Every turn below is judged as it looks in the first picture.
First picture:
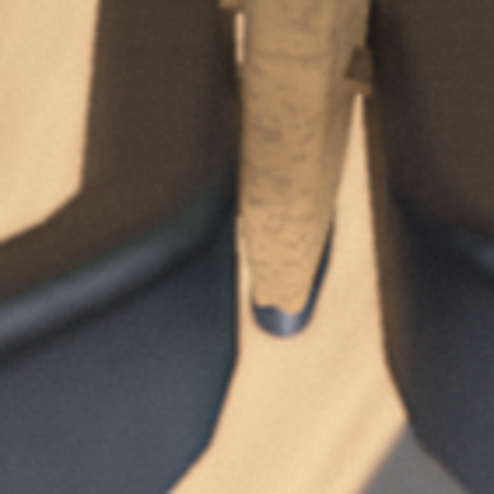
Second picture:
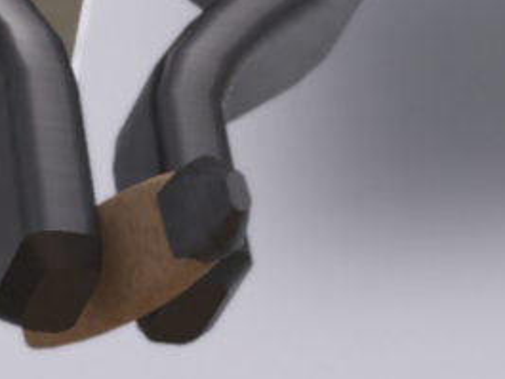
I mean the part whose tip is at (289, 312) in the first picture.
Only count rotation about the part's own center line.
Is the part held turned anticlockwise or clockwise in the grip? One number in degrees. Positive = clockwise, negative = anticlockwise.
+18

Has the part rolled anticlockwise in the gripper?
No
